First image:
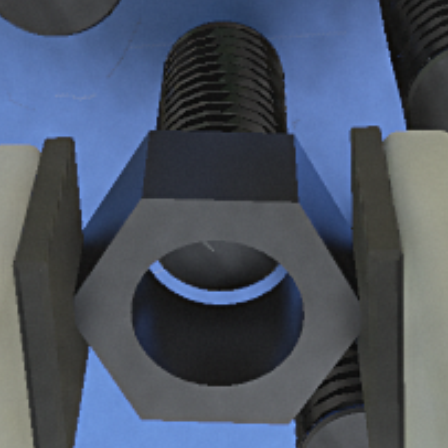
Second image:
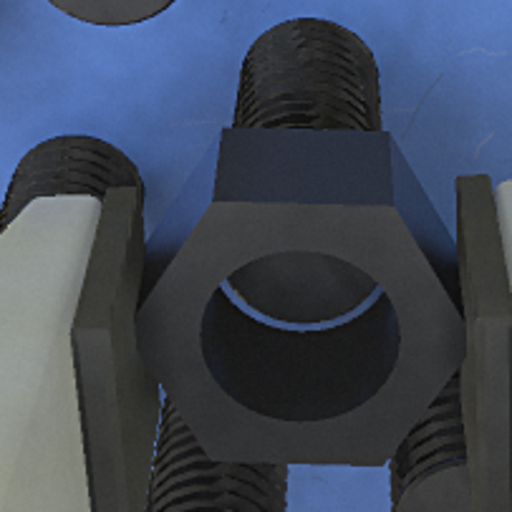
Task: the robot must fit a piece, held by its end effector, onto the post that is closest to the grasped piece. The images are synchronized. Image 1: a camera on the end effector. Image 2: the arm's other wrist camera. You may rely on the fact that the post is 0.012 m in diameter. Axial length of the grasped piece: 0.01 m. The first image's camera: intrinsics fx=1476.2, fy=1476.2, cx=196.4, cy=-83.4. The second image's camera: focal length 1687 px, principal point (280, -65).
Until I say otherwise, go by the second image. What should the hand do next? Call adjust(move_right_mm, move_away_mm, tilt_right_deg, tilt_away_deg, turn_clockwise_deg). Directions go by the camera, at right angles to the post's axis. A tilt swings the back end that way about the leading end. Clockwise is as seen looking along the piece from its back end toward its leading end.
adjust(0.0, 0.3, 0, 0, 0)
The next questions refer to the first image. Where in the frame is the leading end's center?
(219, 237)
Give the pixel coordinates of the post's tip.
(219, 232)
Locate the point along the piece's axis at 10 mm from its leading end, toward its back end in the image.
(217, 313)
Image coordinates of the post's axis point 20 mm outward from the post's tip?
(216, 398)
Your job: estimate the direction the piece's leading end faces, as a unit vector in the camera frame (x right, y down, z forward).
[0.03, -0.35, 0.94]
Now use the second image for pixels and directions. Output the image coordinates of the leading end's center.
(302, 252)
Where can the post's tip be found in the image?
(302, 254)
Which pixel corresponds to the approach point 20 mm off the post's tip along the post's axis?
(296, 438)
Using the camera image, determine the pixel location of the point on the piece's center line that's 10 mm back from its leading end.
(300, 336)
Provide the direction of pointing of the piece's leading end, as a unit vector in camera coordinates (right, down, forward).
[0.03, -0.35, 0.94]
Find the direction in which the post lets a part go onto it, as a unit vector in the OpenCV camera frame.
[0.03, -0.35, 0.94]
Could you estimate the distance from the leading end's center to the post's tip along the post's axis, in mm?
0.2
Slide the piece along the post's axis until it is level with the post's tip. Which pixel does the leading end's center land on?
(302, 251)
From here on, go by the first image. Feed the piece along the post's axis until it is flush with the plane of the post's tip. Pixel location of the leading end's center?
(219, 236)
